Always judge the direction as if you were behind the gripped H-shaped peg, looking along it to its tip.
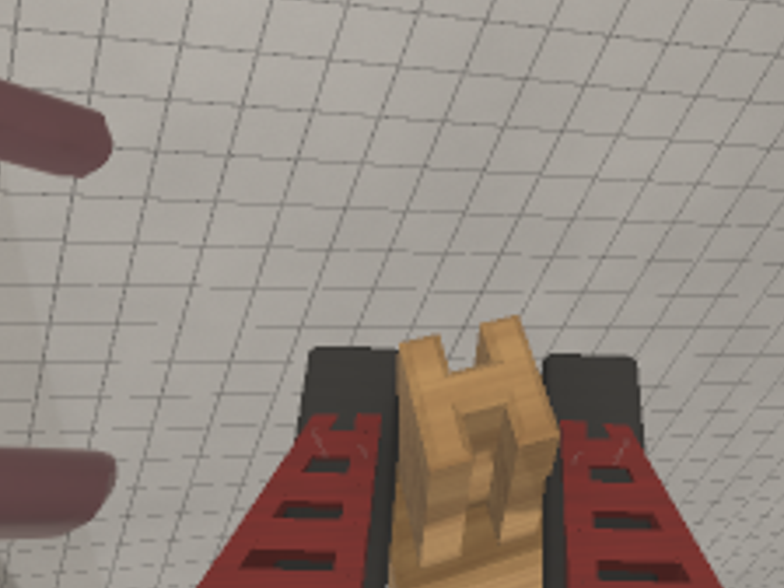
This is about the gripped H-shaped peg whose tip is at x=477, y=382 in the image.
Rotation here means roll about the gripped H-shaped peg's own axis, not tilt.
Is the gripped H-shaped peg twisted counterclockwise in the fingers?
no

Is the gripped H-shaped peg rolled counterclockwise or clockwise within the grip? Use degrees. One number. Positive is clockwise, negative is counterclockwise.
+18
